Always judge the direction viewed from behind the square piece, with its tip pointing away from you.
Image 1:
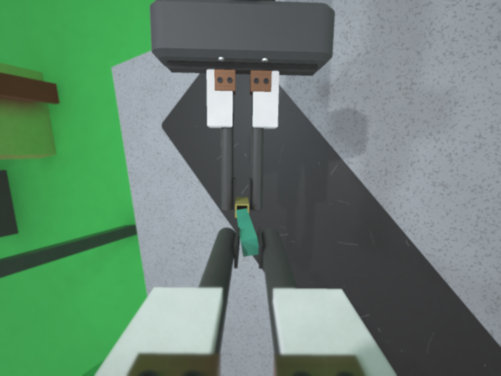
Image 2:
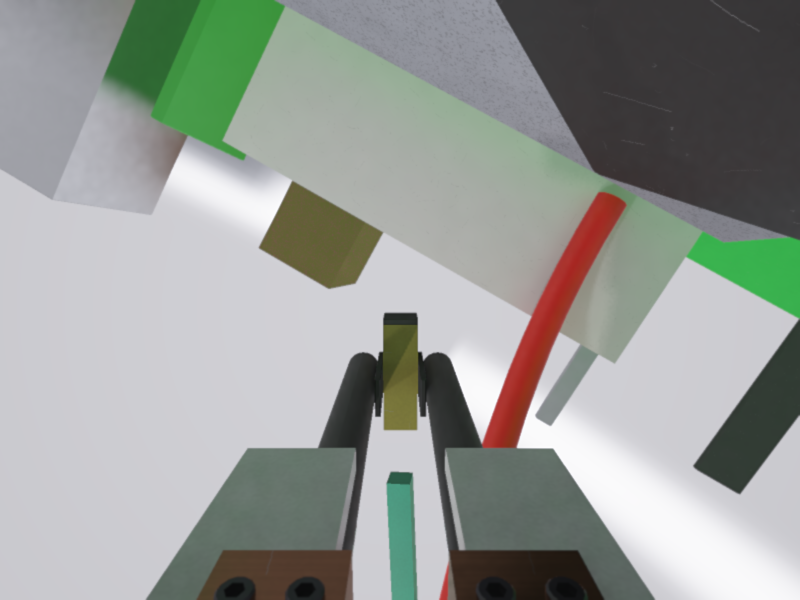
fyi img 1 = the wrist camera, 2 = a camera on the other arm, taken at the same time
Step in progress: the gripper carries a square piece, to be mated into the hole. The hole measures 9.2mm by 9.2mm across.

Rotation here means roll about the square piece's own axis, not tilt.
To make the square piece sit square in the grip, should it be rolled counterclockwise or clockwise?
Clockwise
